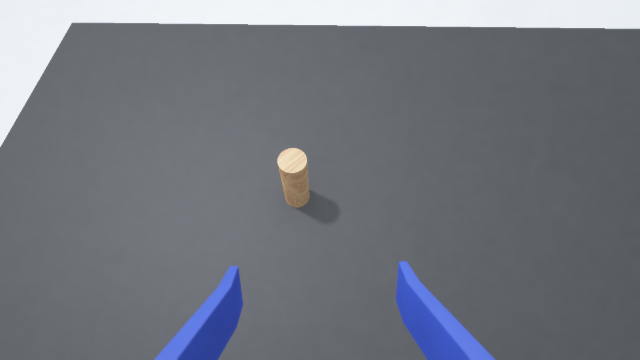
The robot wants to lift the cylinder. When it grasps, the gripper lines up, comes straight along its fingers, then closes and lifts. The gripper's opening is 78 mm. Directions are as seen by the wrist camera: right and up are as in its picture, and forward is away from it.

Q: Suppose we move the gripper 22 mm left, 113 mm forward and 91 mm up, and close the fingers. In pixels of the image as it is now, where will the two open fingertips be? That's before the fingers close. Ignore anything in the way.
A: [246, 133] and [339, 131]

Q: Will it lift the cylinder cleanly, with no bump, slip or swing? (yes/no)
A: no
